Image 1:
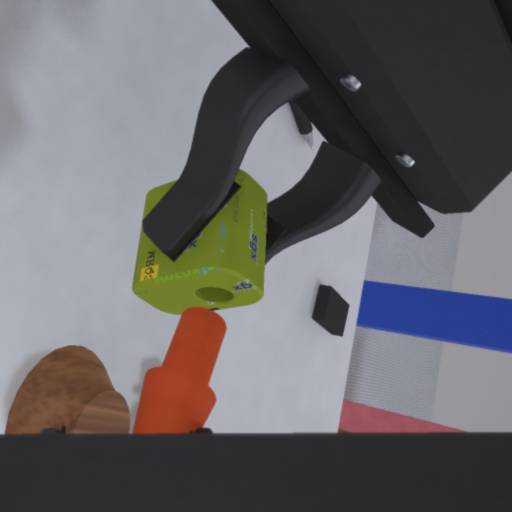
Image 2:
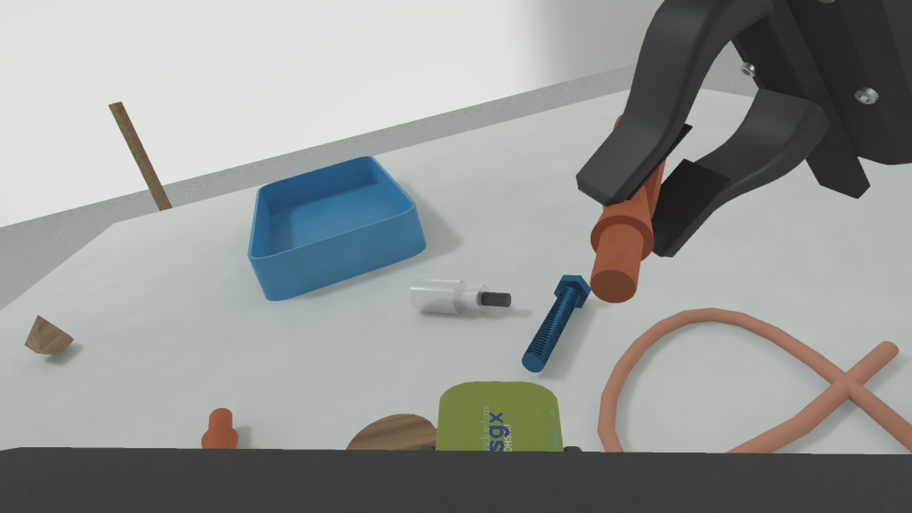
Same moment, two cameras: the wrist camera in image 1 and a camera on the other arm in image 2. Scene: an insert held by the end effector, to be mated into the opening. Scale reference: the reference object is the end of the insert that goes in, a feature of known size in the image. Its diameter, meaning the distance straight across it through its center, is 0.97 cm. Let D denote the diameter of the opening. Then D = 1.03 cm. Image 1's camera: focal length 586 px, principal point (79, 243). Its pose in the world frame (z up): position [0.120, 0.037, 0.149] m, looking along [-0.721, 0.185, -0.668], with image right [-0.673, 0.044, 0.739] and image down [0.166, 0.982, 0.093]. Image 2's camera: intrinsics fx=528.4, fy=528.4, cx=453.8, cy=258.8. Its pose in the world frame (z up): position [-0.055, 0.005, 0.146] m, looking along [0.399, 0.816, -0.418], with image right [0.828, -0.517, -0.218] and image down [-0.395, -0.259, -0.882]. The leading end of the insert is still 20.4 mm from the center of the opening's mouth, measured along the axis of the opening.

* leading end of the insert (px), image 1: (204, 320)
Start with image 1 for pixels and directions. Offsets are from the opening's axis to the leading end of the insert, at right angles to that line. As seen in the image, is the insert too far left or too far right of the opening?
Too far left
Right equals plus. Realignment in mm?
1.7 mm
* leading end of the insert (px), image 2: (612, 286)
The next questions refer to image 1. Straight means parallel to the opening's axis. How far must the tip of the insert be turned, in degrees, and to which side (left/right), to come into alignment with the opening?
12 degrees, left
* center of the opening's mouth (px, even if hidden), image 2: (486, 416)
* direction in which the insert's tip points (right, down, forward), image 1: [0.41, -0.71, 0.58]
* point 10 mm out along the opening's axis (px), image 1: (211, 330)
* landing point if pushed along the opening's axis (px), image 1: (211, 237)
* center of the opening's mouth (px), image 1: (213, 295)
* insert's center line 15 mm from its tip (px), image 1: (182, 380)
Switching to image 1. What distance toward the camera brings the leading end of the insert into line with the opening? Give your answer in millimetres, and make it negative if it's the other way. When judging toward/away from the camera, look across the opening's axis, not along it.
-32.0
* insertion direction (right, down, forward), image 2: [-0.05, 0.66, -0.75]
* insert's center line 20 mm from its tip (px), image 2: (622, 233)
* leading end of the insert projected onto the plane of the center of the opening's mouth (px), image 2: (632, 364)
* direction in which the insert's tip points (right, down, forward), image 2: [-0.34, 0.60, -0.72]
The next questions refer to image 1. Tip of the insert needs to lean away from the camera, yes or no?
No
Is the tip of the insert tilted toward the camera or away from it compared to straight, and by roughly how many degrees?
Away from the camera, 13°
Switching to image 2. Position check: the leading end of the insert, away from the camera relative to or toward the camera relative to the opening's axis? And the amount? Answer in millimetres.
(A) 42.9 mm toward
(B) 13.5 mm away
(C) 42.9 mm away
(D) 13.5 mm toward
D
